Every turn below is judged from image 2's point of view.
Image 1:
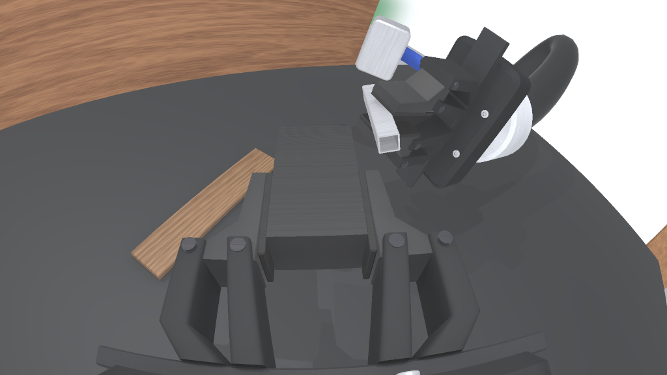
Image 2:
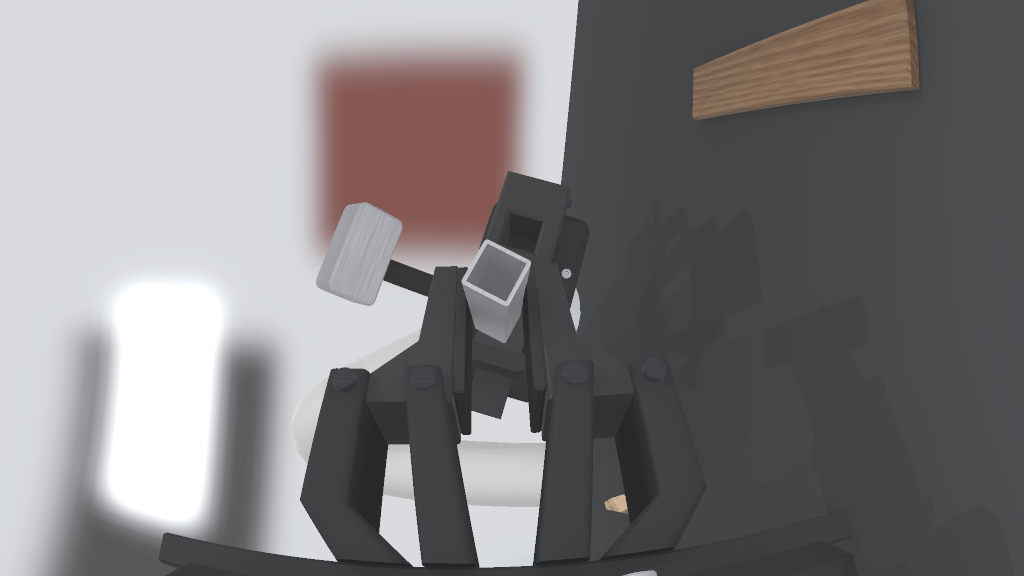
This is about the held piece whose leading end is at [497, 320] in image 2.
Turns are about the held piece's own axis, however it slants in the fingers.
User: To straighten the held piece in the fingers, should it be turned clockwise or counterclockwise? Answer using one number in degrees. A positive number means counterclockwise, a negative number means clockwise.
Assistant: 30
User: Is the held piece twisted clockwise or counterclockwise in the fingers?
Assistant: clockwise
